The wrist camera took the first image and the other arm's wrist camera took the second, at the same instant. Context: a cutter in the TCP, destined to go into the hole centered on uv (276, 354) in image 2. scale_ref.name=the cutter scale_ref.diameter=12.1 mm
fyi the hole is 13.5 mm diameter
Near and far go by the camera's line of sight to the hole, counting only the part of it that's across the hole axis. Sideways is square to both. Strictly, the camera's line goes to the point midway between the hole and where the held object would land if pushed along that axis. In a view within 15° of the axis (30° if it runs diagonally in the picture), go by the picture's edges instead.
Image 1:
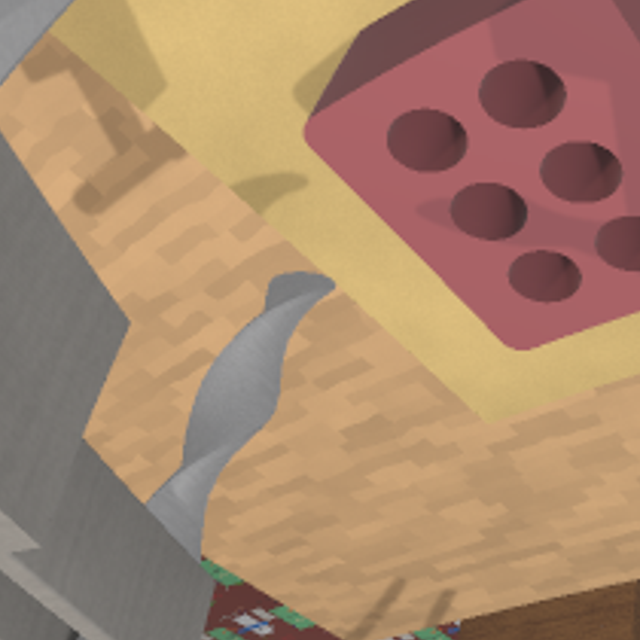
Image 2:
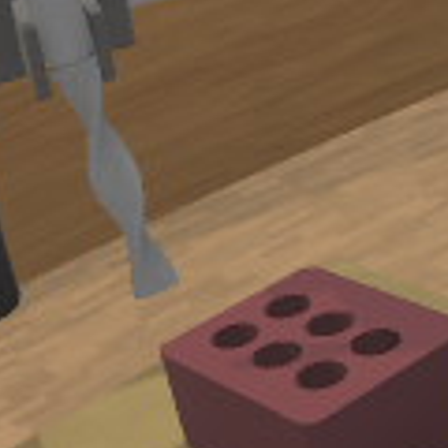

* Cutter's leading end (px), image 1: (302, 284)
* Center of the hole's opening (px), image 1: (488, 211)
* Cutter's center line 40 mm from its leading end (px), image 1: (195, 482)
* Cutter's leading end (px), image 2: (157, 289)
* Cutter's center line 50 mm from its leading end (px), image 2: (87, 103)
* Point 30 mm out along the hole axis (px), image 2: (252, 248)
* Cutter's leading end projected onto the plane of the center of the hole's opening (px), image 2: (178, 370)
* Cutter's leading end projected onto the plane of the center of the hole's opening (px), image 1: (341, 193)
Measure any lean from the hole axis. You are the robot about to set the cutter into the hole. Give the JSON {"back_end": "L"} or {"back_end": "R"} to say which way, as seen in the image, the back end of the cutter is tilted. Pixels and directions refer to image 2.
{"back_end": "L"}
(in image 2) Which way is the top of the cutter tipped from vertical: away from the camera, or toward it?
away
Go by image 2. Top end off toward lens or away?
away
